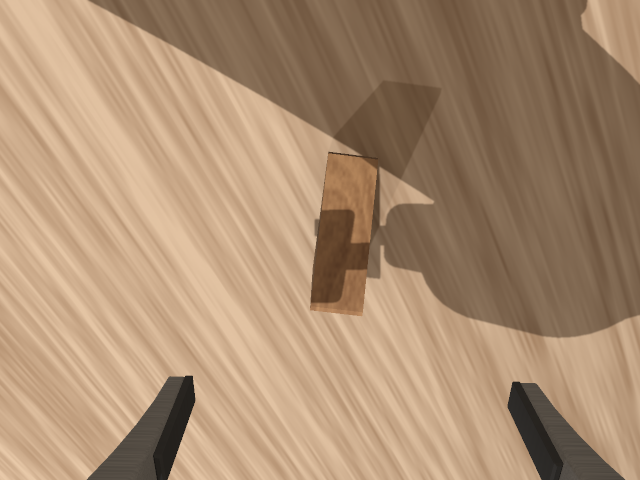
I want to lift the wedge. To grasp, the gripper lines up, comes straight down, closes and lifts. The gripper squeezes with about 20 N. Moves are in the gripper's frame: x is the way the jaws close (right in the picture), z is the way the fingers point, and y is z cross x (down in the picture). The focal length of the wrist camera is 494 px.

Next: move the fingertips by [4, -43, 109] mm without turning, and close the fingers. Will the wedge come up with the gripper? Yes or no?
No
